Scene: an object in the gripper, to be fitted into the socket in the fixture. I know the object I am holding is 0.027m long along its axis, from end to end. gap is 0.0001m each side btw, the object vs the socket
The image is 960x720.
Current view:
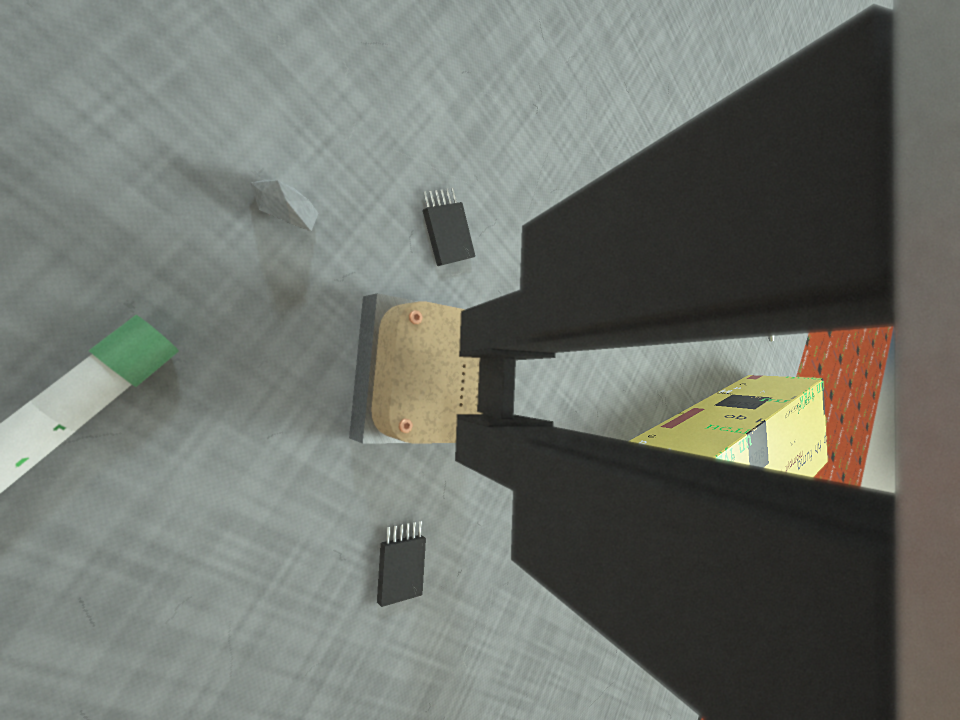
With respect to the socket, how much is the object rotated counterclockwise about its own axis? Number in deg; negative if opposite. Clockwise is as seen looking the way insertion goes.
2
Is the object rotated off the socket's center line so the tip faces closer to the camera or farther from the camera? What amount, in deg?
Farther, 20°
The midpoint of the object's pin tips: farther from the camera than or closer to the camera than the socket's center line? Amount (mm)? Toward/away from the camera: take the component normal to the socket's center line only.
Farther, 0.6 mm
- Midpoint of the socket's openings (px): [462, 385]
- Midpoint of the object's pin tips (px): [477, 384]
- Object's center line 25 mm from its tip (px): [506, 388]
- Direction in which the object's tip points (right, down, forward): [-0.32, 0.02, 0.95]
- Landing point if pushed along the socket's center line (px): [464, 383]
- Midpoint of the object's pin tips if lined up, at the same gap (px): [475, 386]
